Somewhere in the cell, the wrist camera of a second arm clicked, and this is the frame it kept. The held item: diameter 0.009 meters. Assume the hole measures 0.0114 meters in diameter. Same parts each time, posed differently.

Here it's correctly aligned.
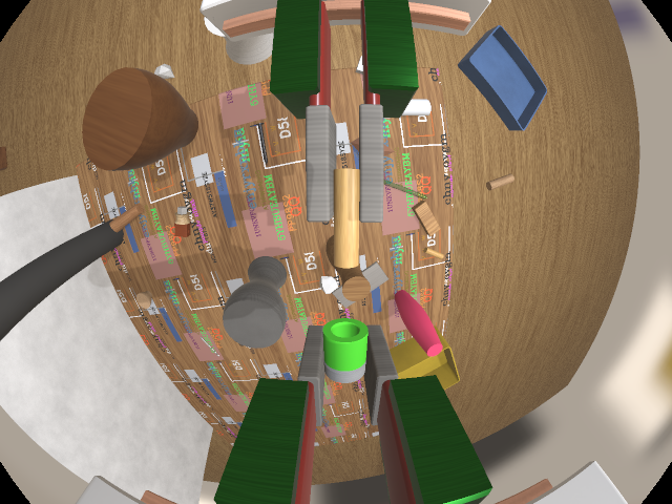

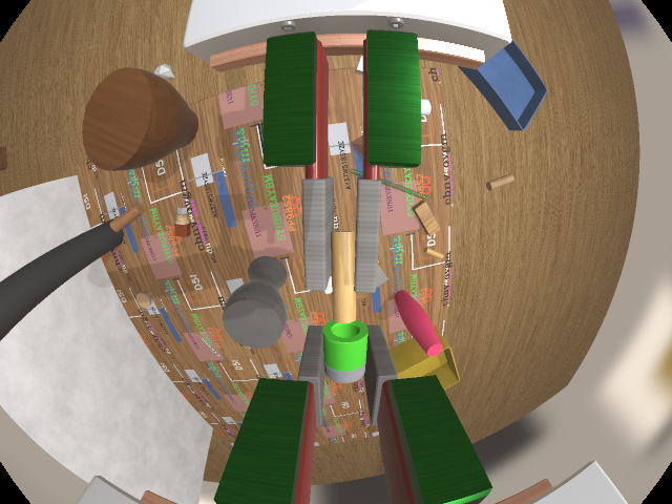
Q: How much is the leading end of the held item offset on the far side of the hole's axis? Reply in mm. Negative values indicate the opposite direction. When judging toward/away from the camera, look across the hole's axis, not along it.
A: -1.8

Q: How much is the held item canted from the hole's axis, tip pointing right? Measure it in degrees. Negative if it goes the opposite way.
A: 2
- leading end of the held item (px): (344, 319)
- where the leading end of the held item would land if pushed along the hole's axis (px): (344, 331)
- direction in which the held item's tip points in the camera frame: [0.03, 1.00, 0.09]

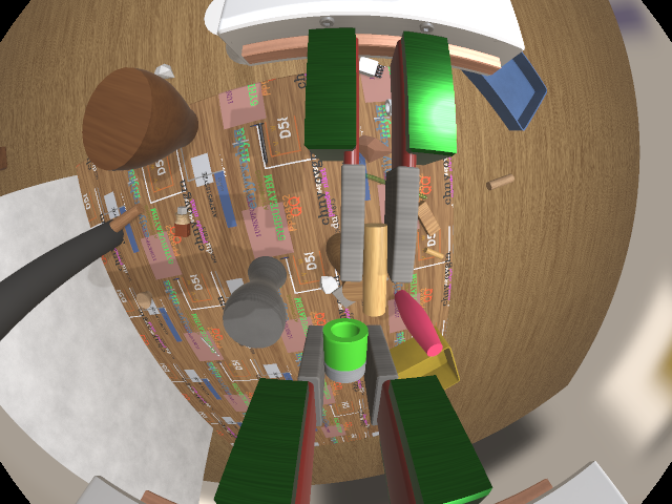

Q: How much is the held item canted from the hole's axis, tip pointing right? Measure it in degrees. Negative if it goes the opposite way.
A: 2
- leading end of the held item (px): (374, 310)
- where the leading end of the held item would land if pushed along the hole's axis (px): (372, 329)
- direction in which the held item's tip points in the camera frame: [0.04, 0.96, 0.28]

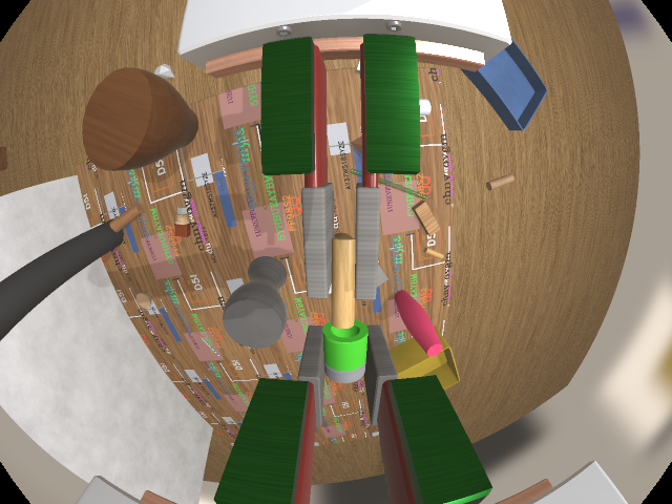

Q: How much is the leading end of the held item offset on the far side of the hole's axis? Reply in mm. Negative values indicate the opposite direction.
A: -1.3

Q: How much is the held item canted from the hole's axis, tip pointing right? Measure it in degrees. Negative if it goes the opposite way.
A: 0
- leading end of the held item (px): (342, 323)
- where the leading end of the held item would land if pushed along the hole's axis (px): (342, 331)
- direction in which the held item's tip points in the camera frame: [-0.01, 0.99, 0.15]

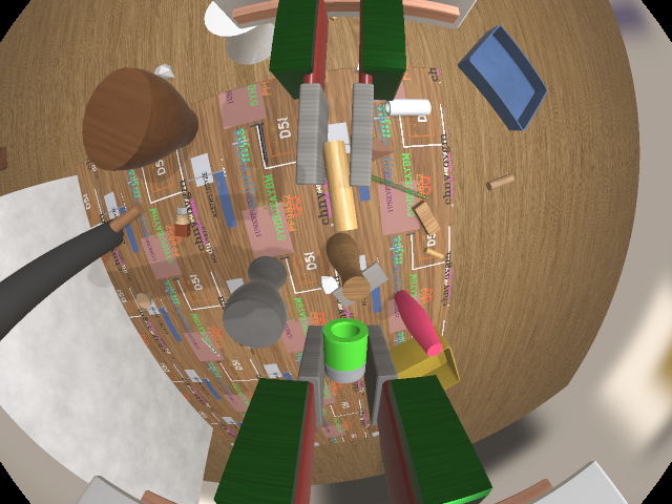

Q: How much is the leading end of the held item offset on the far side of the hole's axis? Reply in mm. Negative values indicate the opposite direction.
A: 6.3

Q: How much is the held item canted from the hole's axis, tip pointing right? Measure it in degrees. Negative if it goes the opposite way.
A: 8
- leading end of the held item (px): (346, 229)
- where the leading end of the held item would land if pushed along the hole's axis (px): (345, 321)
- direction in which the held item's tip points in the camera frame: [0.15, 0.98, 0.12]

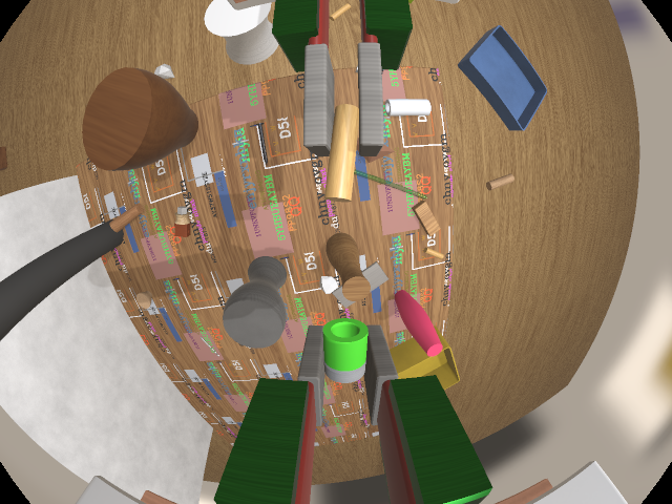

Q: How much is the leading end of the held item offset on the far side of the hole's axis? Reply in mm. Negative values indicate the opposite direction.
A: -3.4

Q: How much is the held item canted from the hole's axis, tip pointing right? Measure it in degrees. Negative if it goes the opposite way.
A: -6
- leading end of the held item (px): (337, 199)
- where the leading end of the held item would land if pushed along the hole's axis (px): (338, 334)
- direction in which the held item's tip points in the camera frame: [-0.11, 0.99, 0.07]

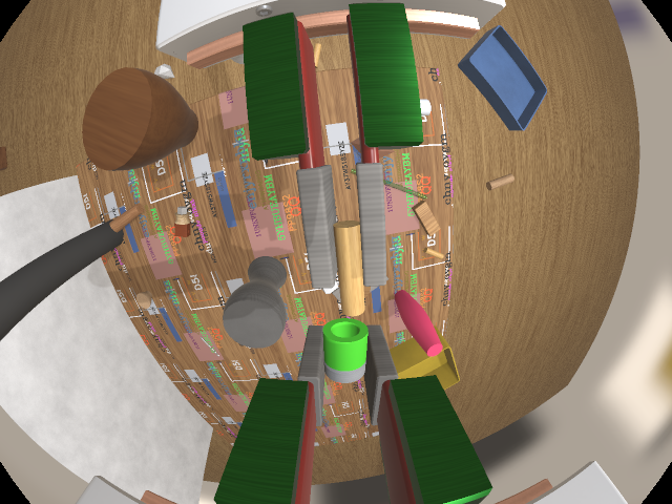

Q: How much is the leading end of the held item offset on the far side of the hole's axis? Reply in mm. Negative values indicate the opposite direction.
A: -1.4

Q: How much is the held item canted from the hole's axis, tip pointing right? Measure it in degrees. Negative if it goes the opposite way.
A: 5
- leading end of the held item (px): (353, 309)
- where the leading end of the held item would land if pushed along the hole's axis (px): (352, 331)
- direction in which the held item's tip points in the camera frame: [0.09, 0.93, 0.37]
